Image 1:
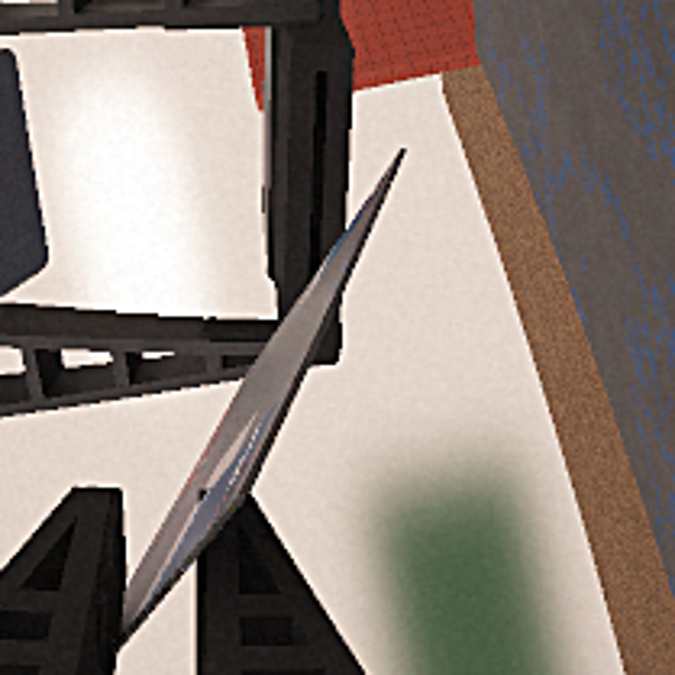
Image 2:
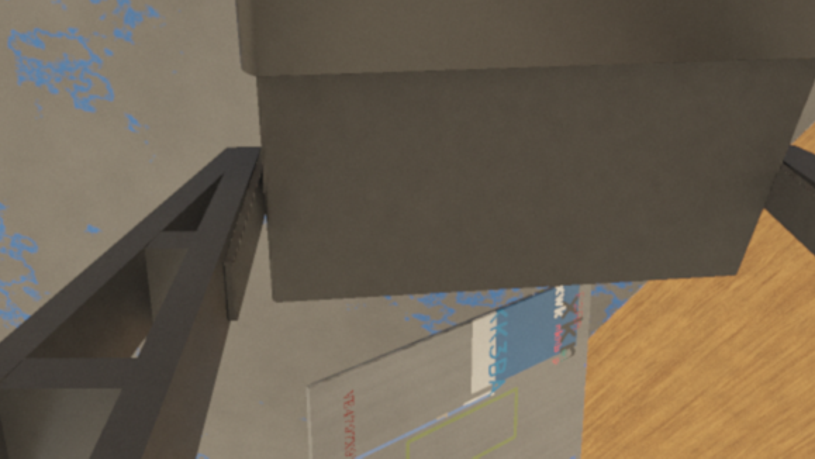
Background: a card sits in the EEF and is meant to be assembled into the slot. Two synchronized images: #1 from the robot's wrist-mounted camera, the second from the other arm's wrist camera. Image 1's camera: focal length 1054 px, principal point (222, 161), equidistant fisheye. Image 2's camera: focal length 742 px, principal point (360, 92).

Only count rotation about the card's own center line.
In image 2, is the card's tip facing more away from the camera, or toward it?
Toward

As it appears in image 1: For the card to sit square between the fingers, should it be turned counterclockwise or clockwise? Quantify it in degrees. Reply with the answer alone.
Counterclockwise, 28 degrees

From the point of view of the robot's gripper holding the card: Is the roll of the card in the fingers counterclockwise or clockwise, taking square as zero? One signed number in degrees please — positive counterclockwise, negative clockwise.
-28

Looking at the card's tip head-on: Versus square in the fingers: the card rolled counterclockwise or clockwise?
Counterclockwise
